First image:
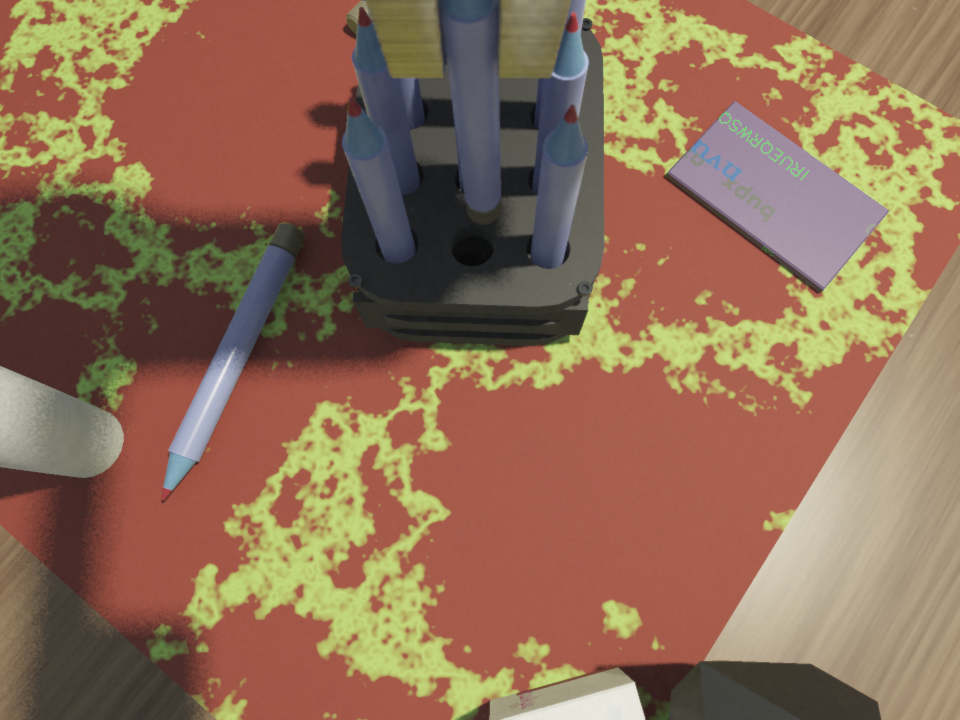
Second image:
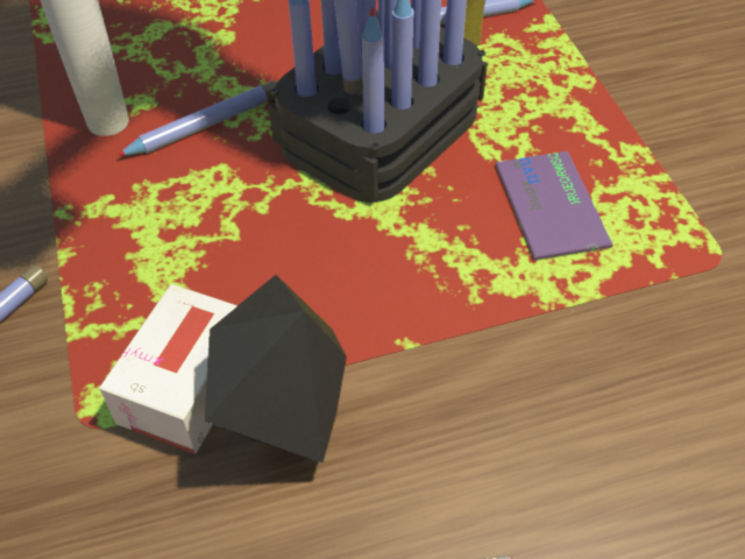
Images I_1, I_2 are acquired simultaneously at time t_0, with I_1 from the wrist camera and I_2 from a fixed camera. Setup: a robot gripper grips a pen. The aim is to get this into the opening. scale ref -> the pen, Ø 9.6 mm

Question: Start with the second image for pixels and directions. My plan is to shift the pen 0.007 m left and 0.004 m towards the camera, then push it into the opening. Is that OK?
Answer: No. Tilt the pen's rear end 2.8° right and 2.1° away from the camera, pivoting on its bottom. Then make that move, and guide it straight in.
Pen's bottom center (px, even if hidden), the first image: (483, 209)
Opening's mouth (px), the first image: (472, 245)
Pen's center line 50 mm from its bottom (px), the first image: (476, 107)
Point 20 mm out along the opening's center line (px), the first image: (469, 212)
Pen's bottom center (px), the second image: (353, 88)
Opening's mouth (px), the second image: (339, 106)
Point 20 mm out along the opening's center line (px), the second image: (337, 73)
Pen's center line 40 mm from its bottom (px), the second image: (347, 20)
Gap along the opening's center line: 0.007 m
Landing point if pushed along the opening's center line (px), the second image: (354, 100)
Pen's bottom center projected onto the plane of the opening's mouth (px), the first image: (484, 221)
